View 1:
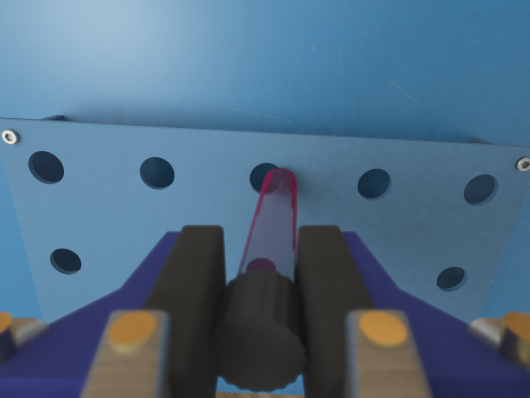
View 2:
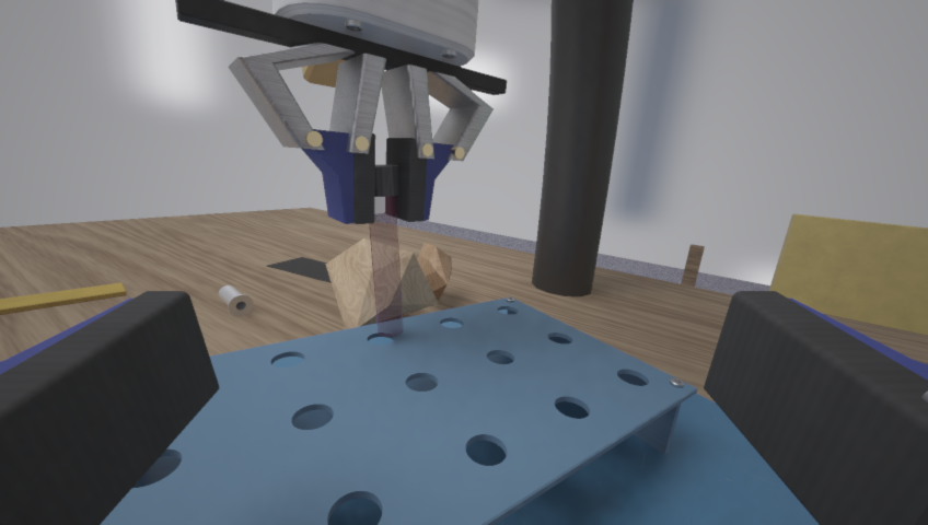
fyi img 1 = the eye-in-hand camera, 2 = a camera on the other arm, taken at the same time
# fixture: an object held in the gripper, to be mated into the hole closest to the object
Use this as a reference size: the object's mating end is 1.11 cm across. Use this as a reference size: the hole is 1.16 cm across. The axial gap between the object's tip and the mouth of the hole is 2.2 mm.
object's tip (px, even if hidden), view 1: [280, 182]
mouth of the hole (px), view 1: [266, 179]
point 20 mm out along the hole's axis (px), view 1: [266, 202]
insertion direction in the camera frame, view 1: [0.00, -0.38, 0.92]
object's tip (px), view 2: [390, 331]
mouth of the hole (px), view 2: [380, 338]
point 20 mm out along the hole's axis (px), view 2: [381, 295]
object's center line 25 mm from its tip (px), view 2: [387, 278]
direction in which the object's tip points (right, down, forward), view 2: [0.00, 0.95, 0.31]
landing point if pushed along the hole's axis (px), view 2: [390, 336]
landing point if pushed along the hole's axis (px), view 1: [280, 180]
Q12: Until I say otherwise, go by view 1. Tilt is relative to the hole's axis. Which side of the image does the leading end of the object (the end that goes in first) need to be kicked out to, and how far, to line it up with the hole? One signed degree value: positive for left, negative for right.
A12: 5°
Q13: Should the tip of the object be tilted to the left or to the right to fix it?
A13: The tip should be tilted to the left.
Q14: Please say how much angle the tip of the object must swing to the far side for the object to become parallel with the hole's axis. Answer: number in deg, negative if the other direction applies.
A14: -1
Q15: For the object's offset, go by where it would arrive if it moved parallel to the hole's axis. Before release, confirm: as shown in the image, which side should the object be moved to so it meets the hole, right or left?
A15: Left
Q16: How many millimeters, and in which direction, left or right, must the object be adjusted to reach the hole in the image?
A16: 4.5 mm, left
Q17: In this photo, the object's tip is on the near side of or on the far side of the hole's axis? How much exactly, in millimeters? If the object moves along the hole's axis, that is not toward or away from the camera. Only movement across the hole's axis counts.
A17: 0.7 mm to the far side
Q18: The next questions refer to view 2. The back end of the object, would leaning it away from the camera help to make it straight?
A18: Yes
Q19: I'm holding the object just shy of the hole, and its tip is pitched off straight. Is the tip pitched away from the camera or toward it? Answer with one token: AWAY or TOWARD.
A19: AWAY
